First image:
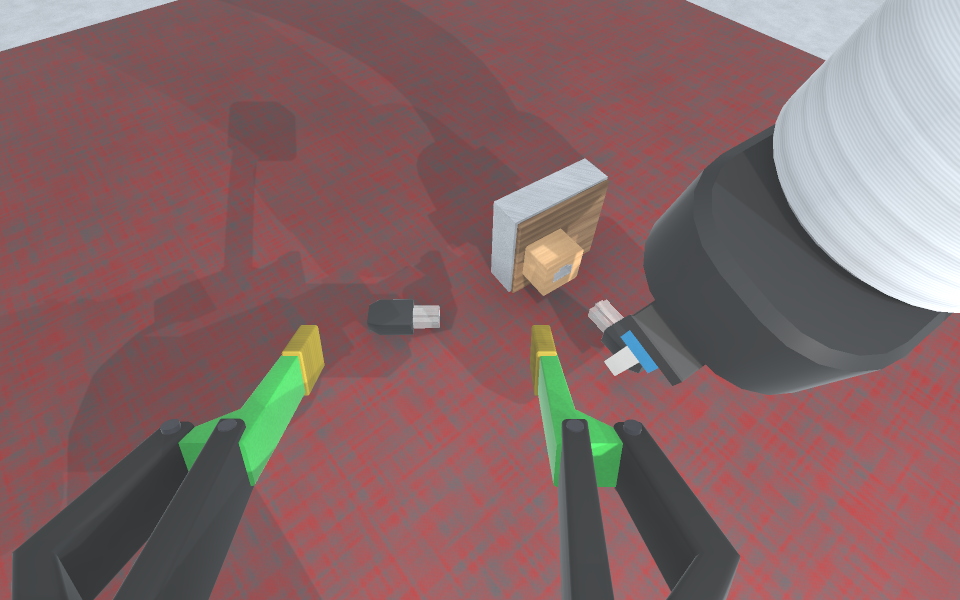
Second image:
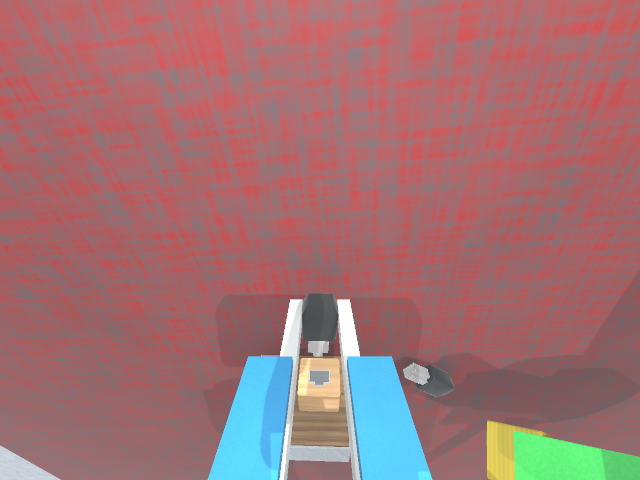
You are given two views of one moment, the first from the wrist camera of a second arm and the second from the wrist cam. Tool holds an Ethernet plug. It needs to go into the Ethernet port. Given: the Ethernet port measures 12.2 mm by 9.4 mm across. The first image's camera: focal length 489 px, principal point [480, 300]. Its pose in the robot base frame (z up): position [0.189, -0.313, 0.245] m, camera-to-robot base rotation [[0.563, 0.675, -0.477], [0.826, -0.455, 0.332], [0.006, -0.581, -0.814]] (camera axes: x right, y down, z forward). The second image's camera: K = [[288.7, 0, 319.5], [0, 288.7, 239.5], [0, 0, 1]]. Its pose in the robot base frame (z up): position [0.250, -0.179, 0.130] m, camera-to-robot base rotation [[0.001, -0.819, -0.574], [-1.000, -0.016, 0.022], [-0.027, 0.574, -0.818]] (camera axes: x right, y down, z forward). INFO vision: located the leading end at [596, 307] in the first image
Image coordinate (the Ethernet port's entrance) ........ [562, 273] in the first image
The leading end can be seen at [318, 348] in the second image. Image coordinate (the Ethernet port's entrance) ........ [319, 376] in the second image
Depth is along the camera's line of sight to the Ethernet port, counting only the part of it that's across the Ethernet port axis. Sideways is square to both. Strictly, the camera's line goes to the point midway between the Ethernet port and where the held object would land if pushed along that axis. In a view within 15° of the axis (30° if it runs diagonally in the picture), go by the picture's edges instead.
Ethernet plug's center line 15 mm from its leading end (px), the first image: [615, 327]
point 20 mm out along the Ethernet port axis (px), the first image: [586, 296]
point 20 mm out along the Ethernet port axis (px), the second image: [319, 358]
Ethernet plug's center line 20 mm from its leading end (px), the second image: [319, 326]
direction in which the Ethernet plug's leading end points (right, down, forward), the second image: [-0.04, 0.82, 0.58]
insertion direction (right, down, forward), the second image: [0.00, 0.82, 0.57]
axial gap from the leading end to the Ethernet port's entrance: 28.1 mm
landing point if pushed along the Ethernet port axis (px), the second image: [318, 374]
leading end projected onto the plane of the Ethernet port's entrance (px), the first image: [563, 273]
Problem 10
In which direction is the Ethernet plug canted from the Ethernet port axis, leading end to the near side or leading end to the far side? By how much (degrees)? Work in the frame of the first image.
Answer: 1 deg to the far side
